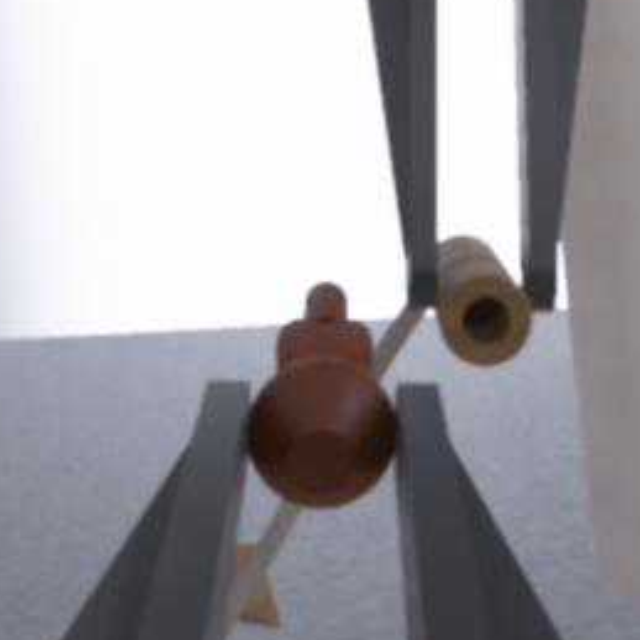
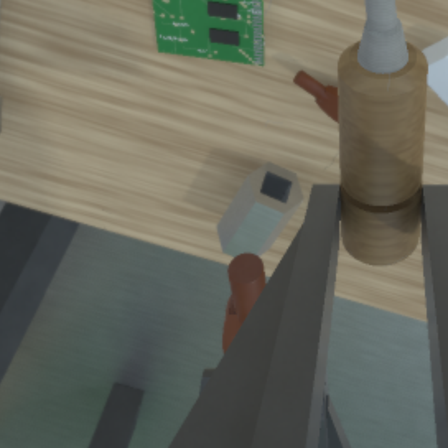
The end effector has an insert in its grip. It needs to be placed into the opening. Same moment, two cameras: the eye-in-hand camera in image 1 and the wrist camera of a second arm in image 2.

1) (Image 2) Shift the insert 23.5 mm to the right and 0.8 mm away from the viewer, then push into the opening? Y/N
No. Swing the insert's tail end 7.2° toward the viewer, pivoting on its tip. Then make that move, and guide it straight in.
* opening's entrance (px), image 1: (486,320)
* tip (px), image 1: (326,301)
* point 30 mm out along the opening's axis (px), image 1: (511,371)
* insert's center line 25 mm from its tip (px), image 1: (324,365)
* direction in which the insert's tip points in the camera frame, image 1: [-0.06, -0.16, 0.99]
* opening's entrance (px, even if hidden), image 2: (380,235)
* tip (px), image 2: (245,268)
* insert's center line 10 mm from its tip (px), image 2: (250,297)
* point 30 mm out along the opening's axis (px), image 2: (379,337)
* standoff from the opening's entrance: 4.8 mm
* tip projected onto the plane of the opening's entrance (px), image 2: (243,250)
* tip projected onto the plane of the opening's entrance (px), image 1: (326,294)
